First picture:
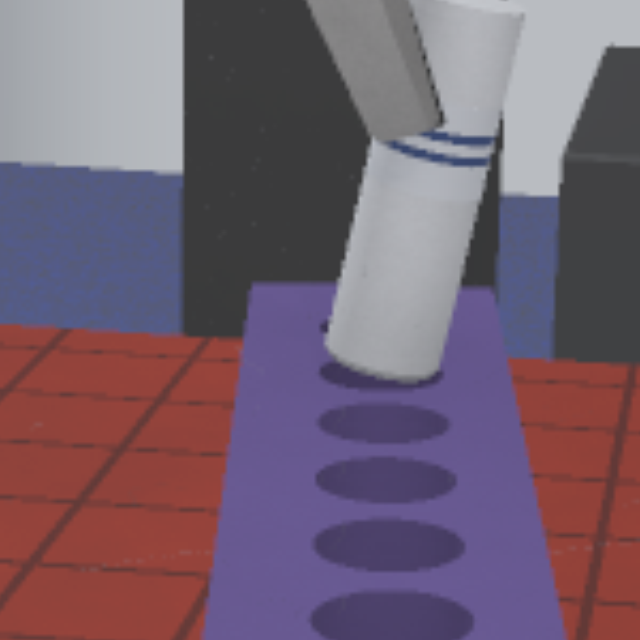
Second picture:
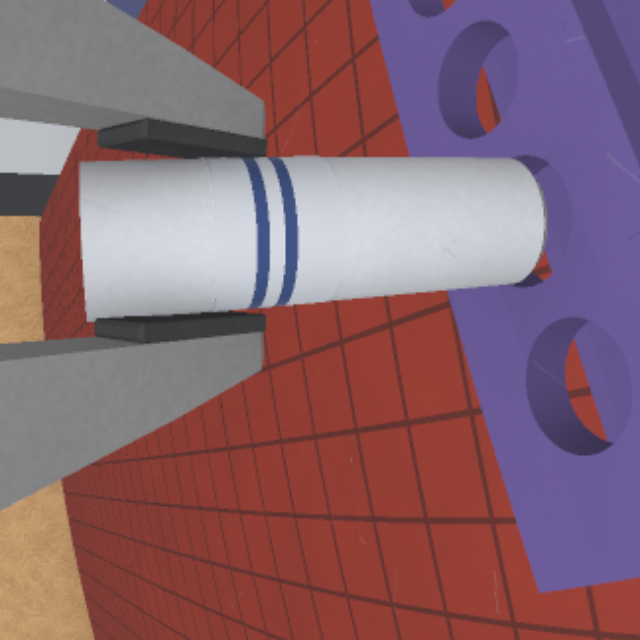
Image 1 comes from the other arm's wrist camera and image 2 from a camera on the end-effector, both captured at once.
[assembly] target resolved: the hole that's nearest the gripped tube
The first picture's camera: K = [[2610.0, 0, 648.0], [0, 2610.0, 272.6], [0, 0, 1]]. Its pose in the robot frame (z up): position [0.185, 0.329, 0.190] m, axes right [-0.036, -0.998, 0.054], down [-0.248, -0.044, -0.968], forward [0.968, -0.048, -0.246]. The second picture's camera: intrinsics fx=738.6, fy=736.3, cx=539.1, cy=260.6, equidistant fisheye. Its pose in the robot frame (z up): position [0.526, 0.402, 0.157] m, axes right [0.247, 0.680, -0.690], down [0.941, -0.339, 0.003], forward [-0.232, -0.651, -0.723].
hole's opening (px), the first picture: (381, 372)
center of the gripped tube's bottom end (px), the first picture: (380, 361)
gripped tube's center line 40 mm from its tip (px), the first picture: (453, 56)
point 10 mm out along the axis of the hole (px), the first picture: (383, 296)
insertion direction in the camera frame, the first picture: [-0.05, 0.97, 0.25]
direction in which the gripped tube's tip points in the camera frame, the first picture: [-0.25, 0.94, 0.24]
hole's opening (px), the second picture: (521, 221)
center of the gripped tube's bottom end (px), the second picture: (514, 220)
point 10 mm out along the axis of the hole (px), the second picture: (456, 218)
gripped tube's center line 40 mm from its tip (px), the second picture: (158, 237)
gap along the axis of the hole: 1.4 mm
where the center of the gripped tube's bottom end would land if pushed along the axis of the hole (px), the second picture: (522, 221)
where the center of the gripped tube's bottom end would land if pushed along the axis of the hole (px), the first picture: (380, 372)

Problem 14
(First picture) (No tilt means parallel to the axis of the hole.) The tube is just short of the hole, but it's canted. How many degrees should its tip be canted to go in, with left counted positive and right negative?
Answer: -11°

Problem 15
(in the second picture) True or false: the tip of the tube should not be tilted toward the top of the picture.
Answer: True

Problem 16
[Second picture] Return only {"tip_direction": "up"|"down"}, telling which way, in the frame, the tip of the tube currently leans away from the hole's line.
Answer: {"tip_direction": "up"}
